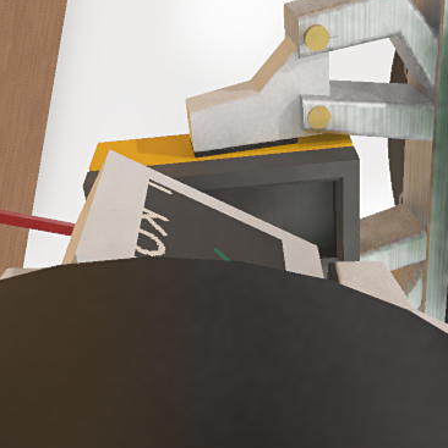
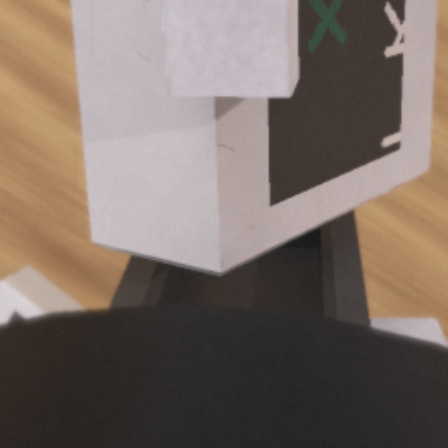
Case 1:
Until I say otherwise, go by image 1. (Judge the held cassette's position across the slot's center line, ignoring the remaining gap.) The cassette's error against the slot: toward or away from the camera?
Toward
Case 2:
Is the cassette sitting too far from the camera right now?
No
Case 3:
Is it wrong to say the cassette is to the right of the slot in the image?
Yes
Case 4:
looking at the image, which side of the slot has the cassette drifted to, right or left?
left
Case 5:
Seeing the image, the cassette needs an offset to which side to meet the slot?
The right
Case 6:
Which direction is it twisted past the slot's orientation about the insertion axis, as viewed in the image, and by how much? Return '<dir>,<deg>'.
clockwise,33
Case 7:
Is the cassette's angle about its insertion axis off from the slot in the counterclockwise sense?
No.
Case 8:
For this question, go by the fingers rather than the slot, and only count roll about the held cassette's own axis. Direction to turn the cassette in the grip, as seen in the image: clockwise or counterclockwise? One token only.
counterclockwise
